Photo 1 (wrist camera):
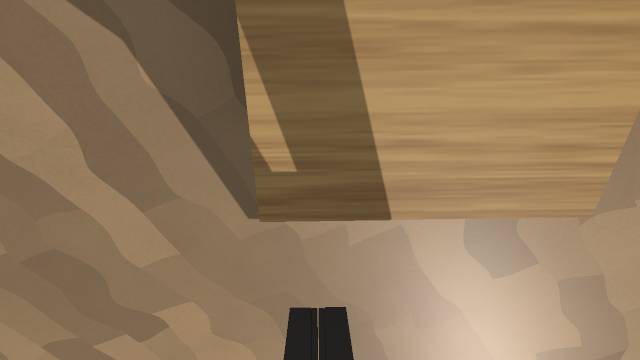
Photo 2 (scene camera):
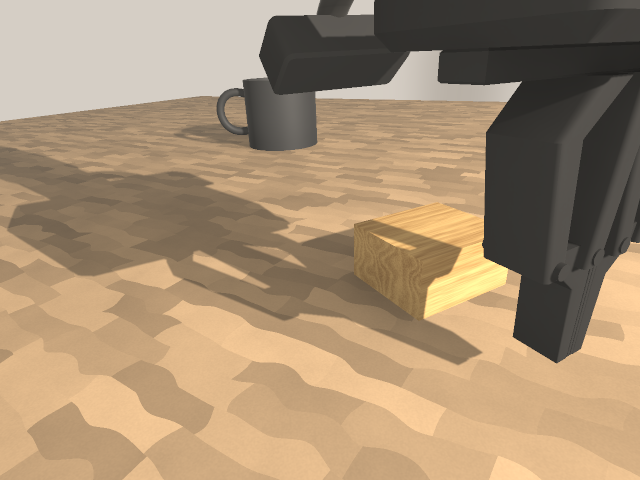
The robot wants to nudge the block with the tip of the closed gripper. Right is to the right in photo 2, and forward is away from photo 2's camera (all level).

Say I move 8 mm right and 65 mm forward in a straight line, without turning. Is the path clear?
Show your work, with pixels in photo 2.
Path of the gripper's tip: (545, 342) to (492, 253)
Height above the table: 17 mm to 17 mm
After 49 mm, a finger hits the block at (484, 240).
Answer: No
